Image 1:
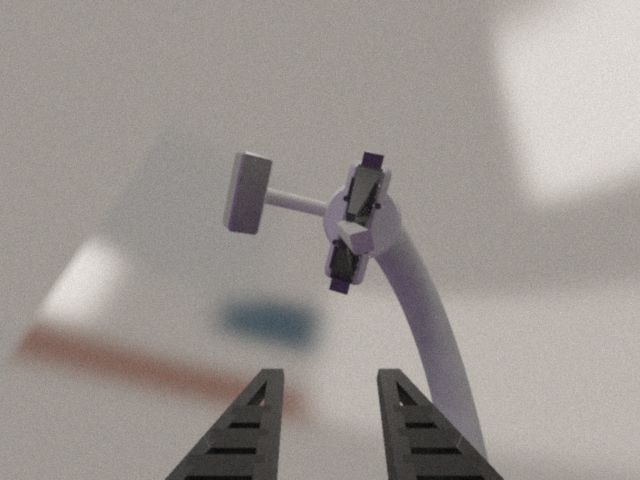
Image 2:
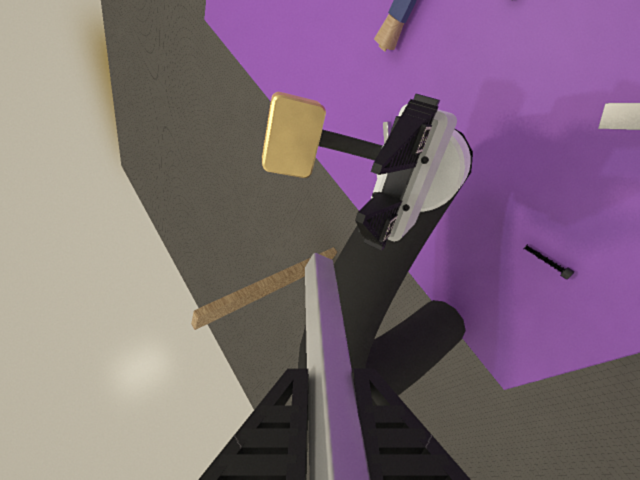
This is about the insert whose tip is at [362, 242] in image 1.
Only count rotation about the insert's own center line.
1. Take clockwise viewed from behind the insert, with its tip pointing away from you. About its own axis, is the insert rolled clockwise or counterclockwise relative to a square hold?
clockwise

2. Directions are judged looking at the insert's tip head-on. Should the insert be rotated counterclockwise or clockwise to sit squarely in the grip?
clockwise
